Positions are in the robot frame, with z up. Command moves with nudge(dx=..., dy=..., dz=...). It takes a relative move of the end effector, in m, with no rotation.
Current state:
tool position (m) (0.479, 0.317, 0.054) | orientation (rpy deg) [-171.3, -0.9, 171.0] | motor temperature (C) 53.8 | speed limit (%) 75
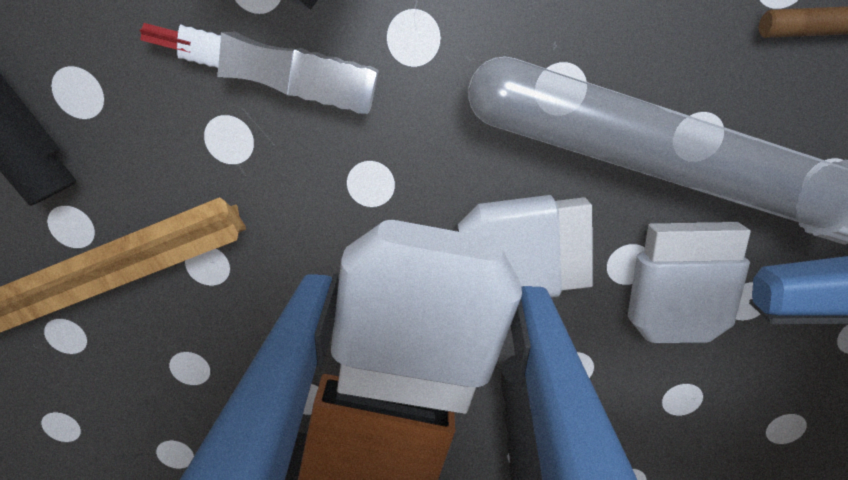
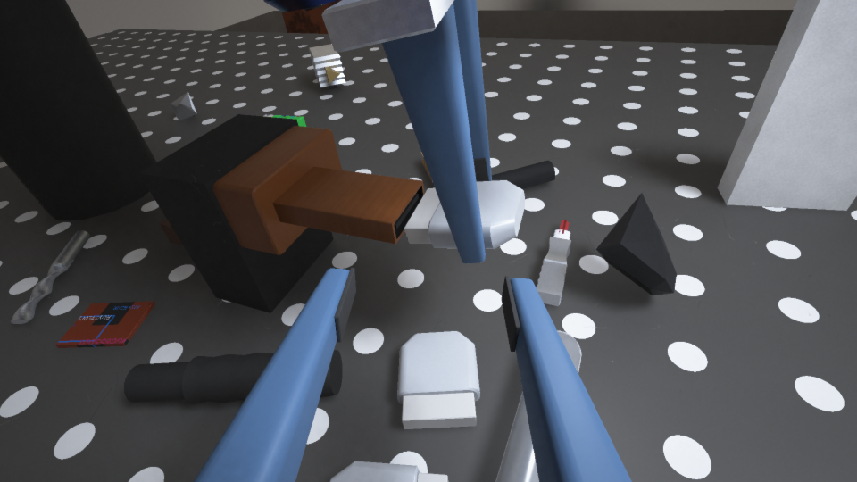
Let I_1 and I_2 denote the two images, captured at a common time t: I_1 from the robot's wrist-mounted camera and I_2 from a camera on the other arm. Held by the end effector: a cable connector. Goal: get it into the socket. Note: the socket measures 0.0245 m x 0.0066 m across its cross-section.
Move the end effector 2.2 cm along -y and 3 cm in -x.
nudge(dx=-0.030, dy=-0.022, dz=0.000)
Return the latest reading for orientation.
[-171.3, -0.9, 171.0]
